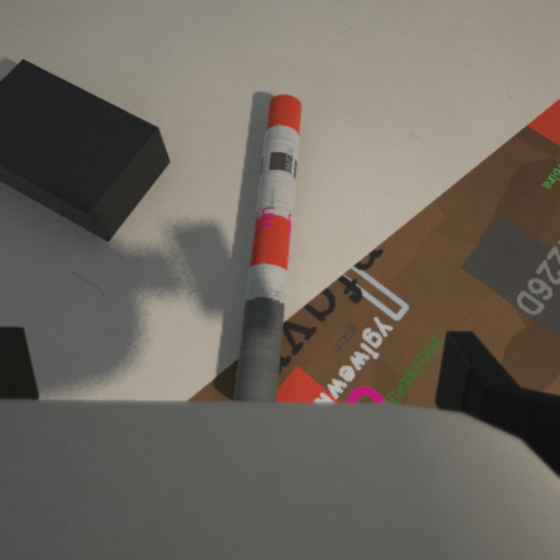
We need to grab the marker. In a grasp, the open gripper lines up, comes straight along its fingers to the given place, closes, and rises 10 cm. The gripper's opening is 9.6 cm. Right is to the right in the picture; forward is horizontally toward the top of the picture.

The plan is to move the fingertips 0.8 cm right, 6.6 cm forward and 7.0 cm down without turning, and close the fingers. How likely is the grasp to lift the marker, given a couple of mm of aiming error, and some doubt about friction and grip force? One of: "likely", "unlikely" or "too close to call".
likely

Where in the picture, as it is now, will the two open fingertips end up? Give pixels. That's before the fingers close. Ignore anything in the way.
[156, 237] and [389, 240]

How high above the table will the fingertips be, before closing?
1.5 cm

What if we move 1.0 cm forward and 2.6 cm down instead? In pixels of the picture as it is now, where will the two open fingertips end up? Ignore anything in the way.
[78, 347] and [409, 351]
